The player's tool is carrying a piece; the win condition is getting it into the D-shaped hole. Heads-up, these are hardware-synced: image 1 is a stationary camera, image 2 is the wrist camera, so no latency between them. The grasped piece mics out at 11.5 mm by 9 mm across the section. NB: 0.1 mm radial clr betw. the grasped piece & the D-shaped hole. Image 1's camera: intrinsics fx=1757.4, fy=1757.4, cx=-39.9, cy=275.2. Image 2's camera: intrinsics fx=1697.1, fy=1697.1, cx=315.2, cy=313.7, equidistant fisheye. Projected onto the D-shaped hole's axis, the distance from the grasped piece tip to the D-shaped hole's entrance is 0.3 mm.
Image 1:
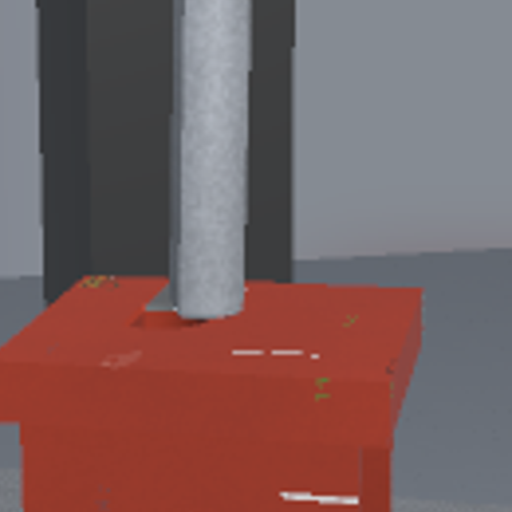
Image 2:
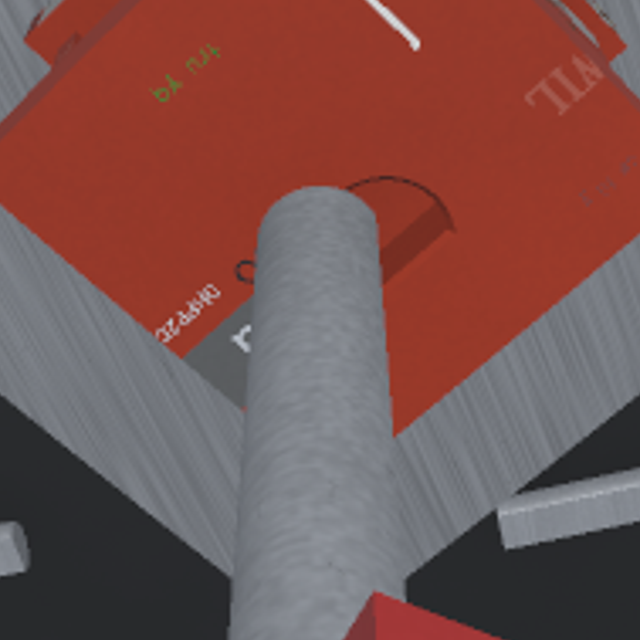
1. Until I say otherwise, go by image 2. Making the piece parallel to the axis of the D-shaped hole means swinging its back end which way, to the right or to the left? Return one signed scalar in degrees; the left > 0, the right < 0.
-1
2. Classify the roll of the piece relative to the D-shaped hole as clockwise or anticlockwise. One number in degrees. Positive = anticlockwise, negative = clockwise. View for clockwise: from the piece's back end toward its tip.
20
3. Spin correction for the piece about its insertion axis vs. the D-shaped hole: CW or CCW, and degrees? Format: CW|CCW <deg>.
CW 20
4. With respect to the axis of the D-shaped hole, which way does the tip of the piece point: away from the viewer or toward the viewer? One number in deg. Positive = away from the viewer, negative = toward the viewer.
1
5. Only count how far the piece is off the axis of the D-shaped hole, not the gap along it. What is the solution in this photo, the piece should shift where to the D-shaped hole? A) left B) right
B
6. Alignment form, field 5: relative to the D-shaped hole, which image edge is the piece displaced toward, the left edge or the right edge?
Left edge
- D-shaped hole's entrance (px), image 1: (161, 316)
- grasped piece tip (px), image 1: (198, 308)
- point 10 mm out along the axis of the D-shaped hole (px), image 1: (160, 241)
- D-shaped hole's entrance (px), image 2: (385, 241)
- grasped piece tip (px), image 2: (320, 243)
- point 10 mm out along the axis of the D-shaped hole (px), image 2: (391, 292)
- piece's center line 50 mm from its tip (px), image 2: (322, 565)
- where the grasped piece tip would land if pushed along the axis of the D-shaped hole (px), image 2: (320, 242)
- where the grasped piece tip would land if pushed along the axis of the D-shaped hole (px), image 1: (198, 310)
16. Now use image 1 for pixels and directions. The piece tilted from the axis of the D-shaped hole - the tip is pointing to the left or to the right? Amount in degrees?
left, 1°
